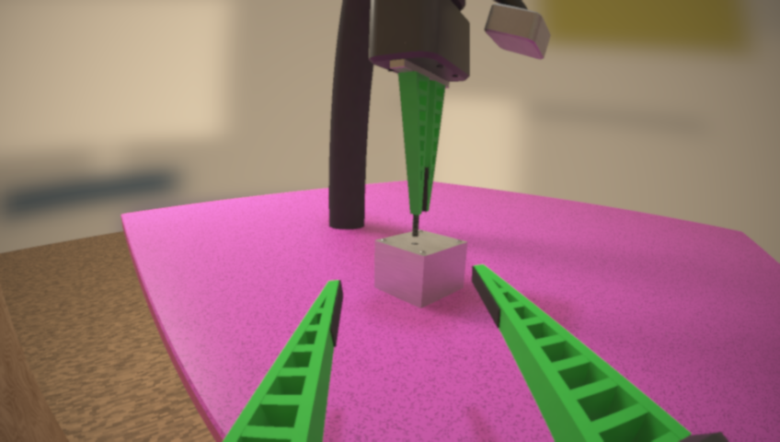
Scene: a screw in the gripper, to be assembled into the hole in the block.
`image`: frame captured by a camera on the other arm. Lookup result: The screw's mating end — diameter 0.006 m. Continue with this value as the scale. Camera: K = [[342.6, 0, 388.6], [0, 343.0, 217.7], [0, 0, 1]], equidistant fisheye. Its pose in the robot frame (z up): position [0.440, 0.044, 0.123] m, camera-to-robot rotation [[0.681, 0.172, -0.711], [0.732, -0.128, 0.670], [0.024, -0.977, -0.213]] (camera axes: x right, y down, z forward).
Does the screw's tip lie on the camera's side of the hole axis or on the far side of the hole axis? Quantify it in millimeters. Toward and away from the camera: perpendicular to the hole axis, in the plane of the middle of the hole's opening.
Hard to tell from this view: somewhere between 9 mm to the camera's side and 3 mm to the far side. A closer look or another angle would help.
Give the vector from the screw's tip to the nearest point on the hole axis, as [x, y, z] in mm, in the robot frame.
[0.0, 0.1, 0.0]
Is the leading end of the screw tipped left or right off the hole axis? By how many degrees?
0.0°
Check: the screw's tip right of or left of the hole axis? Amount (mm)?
0 mm
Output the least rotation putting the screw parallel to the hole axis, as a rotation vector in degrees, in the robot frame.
[0, 0, 0]
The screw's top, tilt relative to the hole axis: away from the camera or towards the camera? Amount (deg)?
Can't tell exactly from this view: probably between 22.0° towards and 12.0° away. A closer look or another angle would help.
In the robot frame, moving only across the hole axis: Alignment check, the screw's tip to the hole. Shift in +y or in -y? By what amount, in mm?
0 mm
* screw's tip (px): [415, 236]
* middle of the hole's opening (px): [414, 243]
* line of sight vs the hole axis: 73.6°
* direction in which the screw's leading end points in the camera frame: [-0.02, 0.98, 0.21]
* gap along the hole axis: 6 mm
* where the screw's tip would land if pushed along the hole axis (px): [414, 243]
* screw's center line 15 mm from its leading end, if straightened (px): [415, 218]
